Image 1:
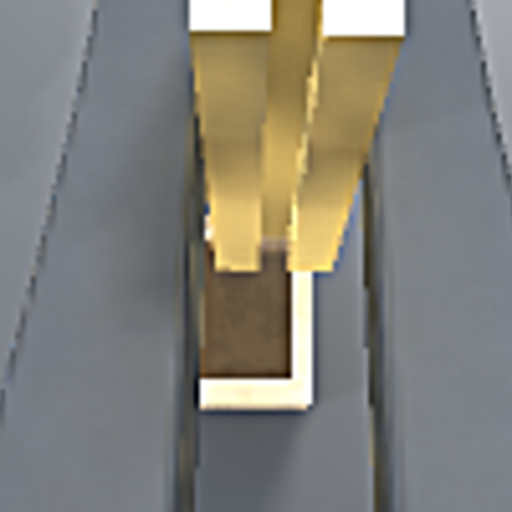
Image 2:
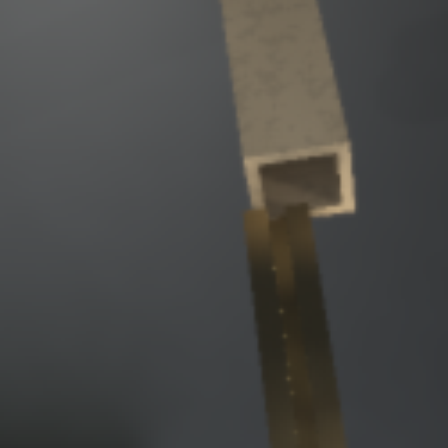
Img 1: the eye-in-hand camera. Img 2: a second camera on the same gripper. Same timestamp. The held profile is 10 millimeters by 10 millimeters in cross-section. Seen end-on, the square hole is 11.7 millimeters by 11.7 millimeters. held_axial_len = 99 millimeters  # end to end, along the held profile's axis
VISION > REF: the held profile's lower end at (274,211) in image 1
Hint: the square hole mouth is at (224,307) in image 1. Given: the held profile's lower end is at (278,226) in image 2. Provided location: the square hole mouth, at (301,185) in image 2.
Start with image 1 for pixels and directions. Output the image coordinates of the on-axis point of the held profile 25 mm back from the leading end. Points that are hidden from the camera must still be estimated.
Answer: (278,168)

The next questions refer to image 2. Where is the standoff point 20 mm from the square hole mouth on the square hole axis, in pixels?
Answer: (319,290)

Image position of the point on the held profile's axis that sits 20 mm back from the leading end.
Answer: (293,334)

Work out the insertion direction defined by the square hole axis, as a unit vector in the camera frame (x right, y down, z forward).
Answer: [-0.12, -0.86, 0.49]

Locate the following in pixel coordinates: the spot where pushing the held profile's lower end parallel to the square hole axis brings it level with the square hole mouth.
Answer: (277,223)

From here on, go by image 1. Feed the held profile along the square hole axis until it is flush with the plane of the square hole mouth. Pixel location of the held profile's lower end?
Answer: (274,212)

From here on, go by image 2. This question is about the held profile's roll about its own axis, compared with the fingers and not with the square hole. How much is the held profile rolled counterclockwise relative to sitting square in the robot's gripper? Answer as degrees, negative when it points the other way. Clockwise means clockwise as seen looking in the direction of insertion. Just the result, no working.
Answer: -1

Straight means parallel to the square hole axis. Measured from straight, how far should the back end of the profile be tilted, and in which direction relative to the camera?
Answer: 2°, toward the camera

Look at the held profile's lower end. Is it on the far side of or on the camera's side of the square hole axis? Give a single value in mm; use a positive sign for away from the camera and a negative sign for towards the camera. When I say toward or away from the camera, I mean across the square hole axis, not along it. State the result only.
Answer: 8

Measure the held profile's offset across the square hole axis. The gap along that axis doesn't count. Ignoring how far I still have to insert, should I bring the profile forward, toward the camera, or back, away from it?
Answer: I should bring it forward.

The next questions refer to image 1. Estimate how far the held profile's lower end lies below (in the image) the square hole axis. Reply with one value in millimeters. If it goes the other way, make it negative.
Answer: -8
